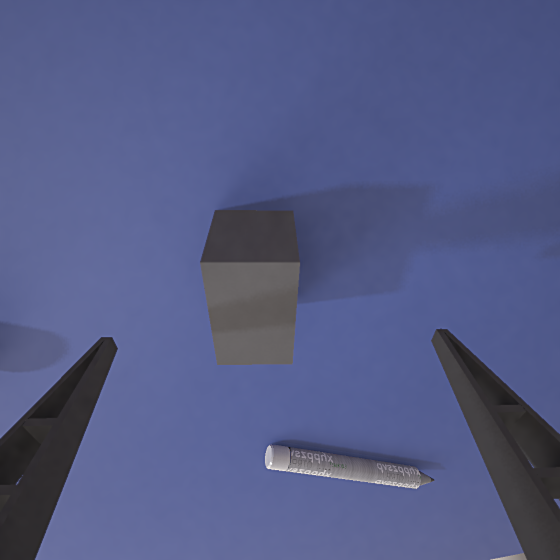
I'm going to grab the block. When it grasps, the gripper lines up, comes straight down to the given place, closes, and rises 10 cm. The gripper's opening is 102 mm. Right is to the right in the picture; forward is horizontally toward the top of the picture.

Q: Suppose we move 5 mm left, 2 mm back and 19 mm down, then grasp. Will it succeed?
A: Yes

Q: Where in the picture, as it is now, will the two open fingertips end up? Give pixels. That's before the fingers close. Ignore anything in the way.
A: (120, 305) and (397, 299)

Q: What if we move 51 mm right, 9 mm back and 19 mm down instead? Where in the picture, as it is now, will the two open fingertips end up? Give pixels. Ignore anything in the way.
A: (273, 316) and (535, 310)

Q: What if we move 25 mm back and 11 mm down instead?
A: (146, 362) and (403, 356)

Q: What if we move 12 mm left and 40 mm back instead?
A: (117, 409) and (374, 402)

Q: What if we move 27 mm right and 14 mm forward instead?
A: (191, 308) and (536, 300)

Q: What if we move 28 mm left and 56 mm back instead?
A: (91, 430) and (330, 423)
